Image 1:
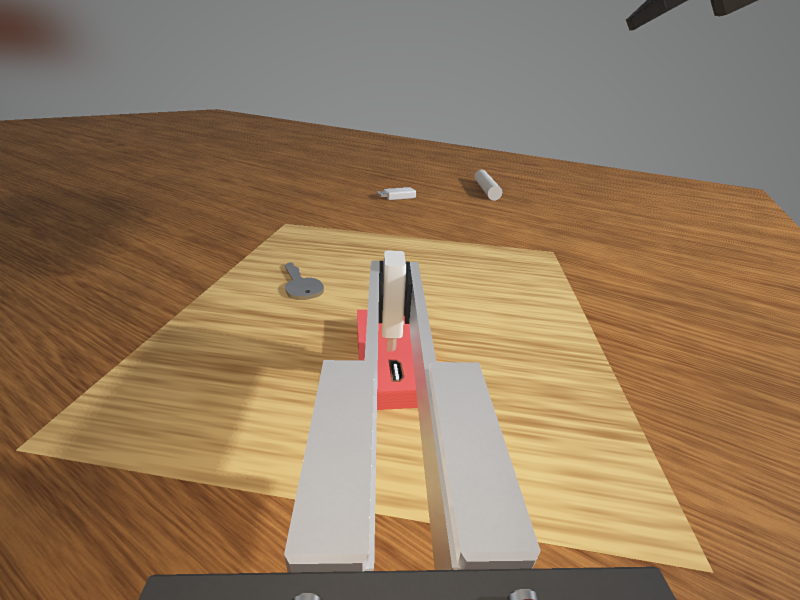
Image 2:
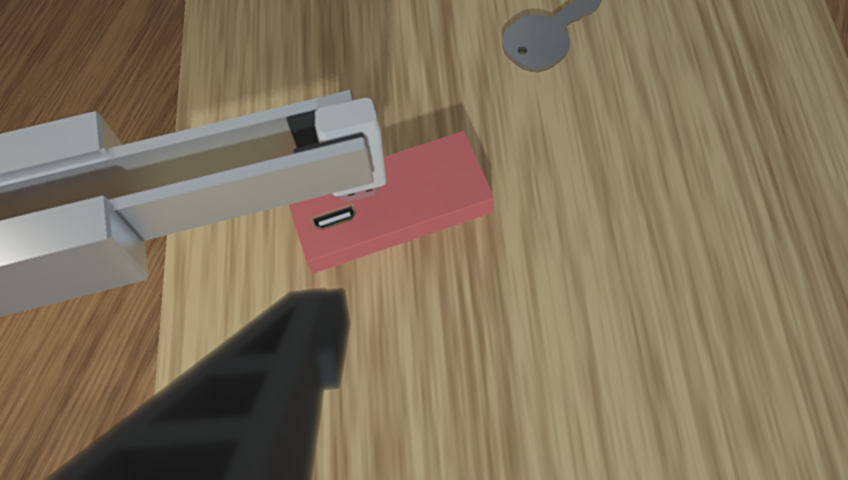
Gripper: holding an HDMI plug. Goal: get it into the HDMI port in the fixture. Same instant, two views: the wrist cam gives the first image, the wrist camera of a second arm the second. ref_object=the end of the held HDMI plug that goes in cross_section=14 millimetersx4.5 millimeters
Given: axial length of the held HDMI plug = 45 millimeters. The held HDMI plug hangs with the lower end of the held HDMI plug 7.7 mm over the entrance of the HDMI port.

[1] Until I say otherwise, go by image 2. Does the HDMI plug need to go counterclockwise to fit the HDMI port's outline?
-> Yes
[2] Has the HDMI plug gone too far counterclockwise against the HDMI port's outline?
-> No
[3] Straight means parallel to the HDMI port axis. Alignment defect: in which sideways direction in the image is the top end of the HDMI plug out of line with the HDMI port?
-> Right
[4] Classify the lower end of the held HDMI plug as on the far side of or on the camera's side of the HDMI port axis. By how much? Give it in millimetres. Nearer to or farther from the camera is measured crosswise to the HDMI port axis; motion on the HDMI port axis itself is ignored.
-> Far side, 2.2 mm
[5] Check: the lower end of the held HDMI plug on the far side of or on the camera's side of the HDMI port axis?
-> Far side
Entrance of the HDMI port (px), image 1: (396, 370)
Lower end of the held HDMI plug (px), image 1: (391, 343)
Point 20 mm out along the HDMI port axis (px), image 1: (398, 336)
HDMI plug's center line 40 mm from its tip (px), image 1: (394, 269)
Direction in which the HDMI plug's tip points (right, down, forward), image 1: [-0.05, 0.87, 0.48]
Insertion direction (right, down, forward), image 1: [-0.05, 0.86, 0.51]
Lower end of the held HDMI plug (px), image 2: (360, 193)
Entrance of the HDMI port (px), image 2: (334, 217)
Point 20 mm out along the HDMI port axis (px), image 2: (324, 189)
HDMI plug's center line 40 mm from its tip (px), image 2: (347, 125)
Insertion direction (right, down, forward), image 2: [0.05, 0.43, 0.90]
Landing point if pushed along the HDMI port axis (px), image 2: (362, 203)
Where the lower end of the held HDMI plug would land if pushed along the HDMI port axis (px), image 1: (390, 355)
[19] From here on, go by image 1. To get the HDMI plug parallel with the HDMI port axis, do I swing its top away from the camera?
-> No
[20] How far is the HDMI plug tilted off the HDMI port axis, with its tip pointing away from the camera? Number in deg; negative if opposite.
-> -2
